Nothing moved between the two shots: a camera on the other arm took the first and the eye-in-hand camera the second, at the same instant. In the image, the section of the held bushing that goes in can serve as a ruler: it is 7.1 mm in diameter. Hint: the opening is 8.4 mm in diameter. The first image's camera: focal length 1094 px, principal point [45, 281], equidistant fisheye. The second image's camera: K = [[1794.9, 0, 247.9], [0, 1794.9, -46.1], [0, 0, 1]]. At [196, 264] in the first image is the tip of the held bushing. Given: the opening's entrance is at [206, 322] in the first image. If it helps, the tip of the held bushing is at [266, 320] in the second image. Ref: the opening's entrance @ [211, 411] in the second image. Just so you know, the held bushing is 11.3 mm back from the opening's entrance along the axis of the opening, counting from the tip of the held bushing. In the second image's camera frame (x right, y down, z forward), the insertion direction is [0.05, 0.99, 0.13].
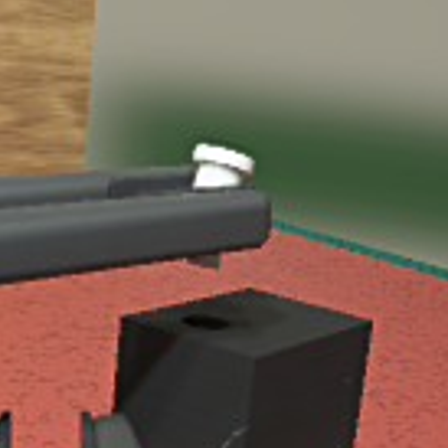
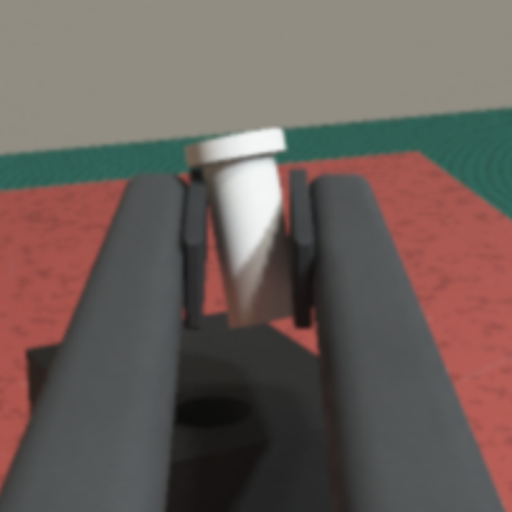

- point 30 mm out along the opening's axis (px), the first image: [224, 140]
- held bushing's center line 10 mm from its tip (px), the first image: [213, 202]
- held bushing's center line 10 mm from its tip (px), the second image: [247, 217]
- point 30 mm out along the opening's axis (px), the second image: [196, 118]
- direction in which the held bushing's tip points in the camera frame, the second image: [0.18, 0.97, -0.15]
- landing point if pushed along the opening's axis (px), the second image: [271, 433]
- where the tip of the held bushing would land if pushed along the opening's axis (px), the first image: [189, 334]

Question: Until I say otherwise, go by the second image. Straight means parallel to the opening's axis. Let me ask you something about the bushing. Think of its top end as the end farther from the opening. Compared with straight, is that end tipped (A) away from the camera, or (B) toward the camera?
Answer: A

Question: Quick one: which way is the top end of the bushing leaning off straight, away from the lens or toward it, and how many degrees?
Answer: Away from the lens, 16°

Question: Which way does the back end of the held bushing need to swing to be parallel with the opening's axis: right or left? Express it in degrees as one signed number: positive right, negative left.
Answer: 8

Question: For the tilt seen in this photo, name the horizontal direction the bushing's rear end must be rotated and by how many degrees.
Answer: Right, 8°

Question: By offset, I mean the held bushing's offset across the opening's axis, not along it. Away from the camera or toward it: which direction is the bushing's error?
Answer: Toward the camera.

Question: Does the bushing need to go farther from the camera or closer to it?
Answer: Farther from the camera, by 6.4 mm.

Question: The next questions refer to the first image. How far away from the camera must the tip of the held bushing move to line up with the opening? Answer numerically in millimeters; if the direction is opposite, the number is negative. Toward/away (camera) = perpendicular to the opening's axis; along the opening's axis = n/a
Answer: 8.3

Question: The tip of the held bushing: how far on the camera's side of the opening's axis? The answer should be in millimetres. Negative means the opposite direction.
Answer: 8.3
